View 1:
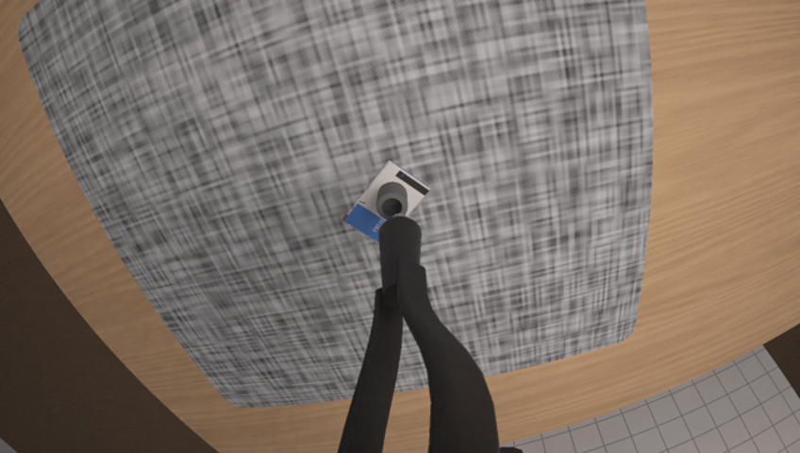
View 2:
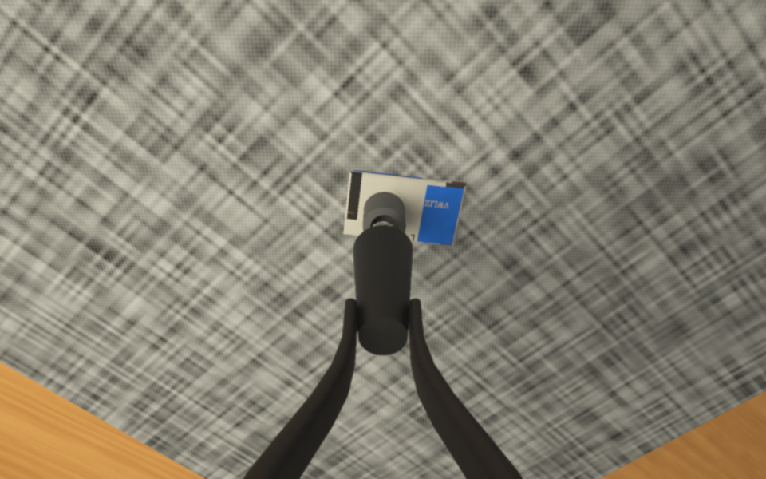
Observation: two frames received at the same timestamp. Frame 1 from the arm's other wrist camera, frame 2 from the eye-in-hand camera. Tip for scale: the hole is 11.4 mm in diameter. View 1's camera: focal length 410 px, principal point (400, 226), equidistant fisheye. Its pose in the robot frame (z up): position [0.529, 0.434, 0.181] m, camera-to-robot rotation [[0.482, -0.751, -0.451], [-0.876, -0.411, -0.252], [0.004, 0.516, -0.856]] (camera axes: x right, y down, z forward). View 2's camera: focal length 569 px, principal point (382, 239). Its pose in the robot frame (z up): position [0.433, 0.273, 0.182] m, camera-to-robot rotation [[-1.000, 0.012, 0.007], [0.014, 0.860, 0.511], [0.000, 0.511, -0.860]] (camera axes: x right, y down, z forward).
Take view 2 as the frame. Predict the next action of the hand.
Move the held table leg 1 mm right and 5 mm farther from the camera. Then push it straight in.
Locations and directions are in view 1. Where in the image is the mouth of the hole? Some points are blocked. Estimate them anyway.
(392, 207)
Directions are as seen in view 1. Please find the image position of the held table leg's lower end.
(399, 221)
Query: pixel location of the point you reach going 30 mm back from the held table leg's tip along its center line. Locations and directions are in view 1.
(400, 253)
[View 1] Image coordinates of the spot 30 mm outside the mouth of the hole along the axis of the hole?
(391, 236)
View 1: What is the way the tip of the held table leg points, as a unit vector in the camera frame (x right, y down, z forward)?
[0.00, -0.52, 0.86]
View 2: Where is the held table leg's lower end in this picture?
(383, 232)
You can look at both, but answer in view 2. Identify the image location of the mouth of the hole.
(384, 227)
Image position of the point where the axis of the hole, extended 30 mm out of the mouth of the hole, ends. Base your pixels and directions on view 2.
(384, 268)
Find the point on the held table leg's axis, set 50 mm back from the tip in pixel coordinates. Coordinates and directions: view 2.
(383, 314)
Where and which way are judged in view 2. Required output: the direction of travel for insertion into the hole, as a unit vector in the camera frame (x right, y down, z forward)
[0.00, -0.51, 0.86]
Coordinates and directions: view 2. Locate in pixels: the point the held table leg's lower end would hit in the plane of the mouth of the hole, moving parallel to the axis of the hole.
(383, 217)
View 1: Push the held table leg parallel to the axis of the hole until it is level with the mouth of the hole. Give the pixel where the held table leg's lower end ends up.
(399, 210)
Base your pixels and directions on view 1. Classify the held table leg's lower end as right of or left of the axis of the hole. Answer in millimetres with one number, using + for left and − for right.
-4
